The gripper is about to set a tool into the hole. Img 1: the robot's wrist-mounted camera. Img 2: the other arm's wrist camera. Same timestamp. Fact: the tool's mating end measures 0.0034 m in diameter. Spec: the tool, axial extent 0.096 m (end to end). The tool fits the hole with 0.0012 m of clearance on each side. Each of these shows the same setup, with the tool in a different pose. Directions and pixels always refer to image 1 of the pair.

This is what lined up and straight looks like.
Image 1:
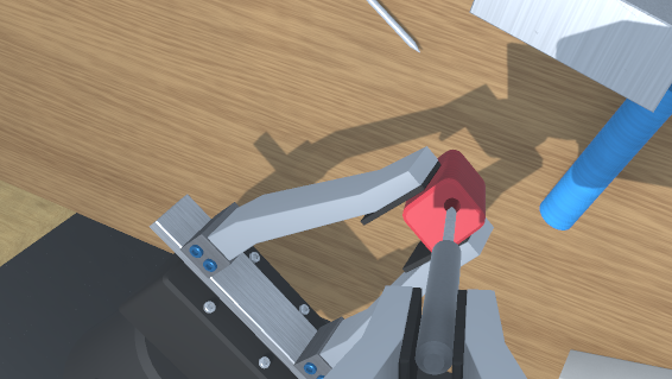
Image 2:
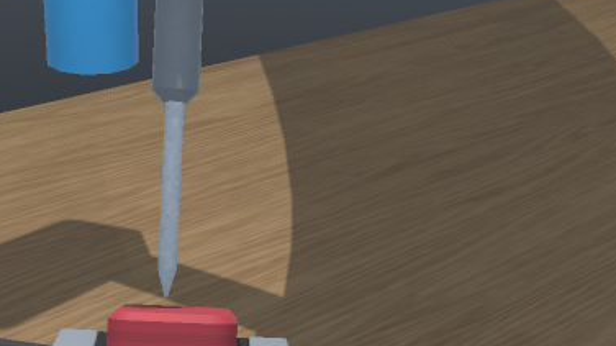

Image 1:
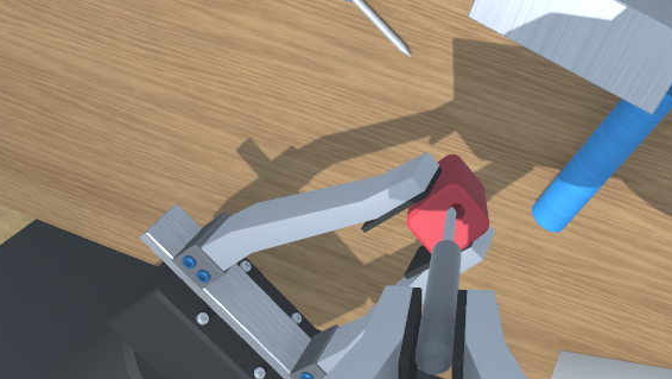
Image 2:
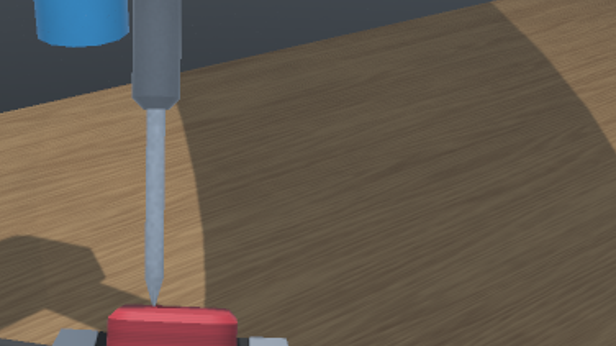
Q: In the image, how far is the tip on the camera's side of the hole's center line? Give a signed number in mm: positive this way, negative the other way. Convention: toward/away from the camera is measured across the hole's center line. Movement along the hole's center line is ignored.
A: 1

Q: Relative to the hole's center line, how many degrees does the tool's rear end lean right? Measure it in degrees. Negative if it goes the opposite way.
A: -3.1

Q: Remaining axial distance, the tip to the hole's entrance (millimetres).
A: 0 mm

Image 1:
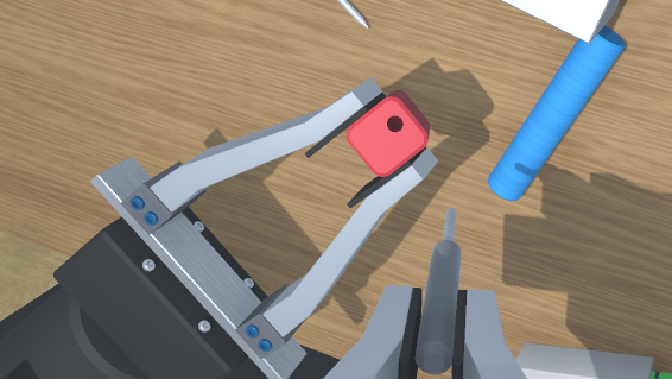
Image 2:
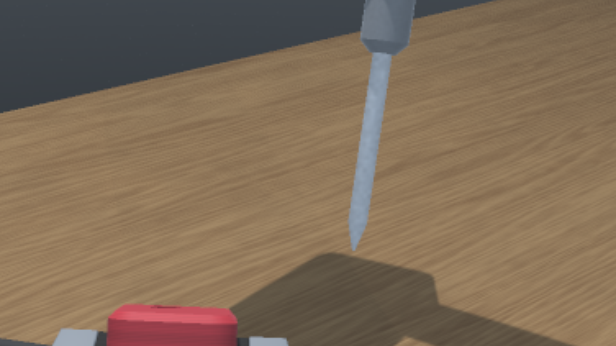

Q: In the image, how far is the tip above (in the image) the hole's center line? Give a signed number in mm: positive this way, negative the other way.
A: -28

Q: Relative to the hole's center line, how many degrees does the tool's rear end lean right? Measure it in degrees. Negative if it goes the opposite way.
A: -2.9

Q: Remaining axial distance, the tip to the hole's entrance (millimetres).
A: 12 mm

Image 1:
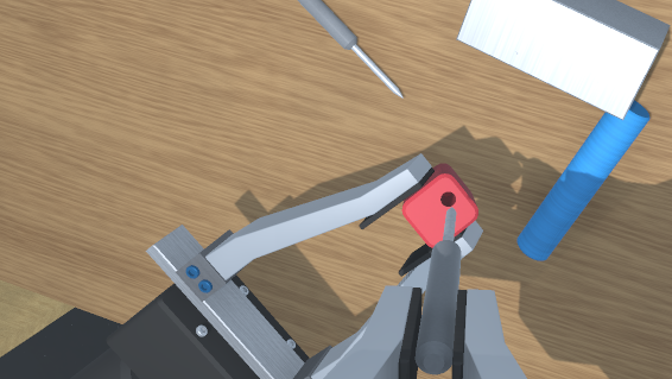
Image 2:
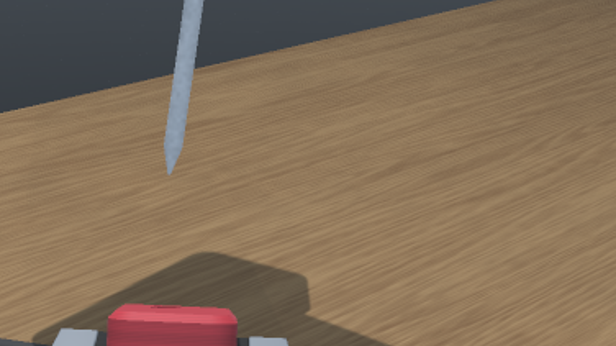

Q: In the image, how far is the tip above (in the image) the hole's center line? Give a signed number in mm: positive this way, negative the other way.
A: 1

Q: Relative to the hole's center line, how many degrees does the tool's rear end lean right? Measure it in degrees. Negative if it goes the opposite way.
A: -4.5

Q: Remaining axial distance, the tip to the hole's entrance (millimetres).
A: 24 mm

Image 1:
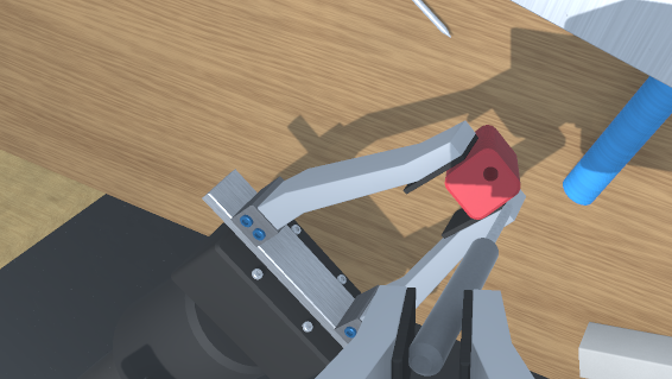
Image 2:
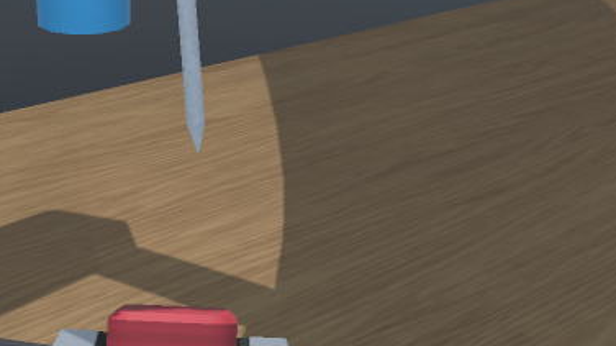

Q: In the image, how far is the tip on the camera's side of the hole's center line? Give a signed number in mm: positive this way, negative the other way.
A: -1

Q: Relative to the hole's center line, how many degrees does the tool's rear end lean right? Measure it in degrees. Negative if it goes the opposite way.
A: -13.8

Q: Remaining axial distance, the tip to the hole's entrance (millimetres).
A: 29 mm

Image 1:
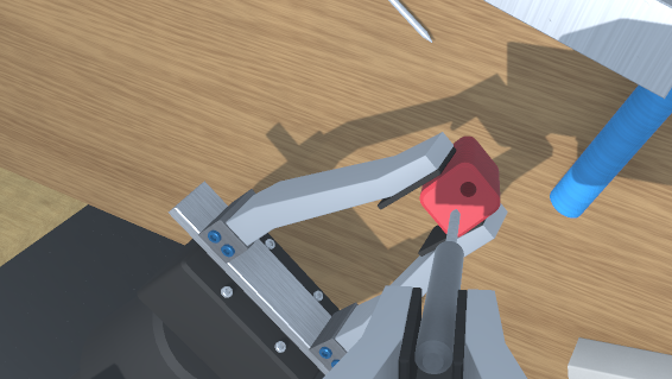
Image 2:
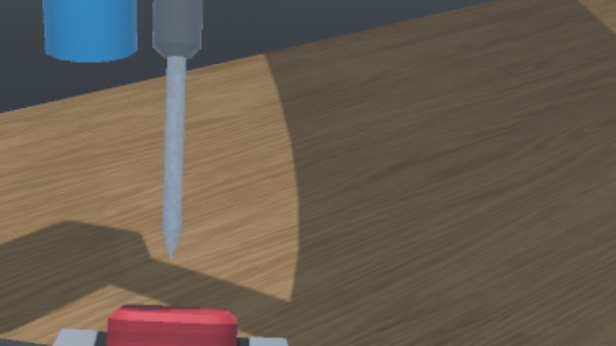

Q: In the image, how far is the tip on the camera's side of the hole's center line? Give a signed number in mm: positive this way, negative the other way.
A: -4

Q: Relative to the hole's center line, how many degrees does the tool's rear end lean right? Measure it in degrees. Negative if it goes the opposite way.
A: -1.0

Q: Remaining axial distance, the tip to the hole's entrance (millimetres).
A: 9 mm
